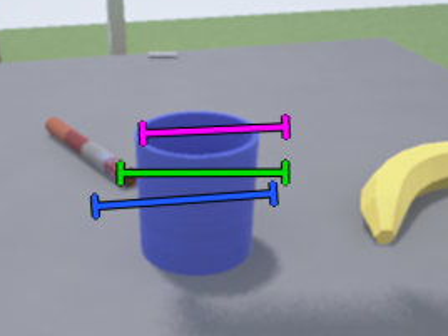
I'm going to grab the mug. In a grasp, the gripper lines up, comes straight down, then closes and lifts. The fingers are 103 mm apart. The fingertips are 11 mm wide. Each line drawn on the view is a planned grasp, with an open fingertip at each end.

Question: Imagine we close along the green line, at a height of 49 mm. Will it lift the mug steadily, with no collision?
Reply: Yes
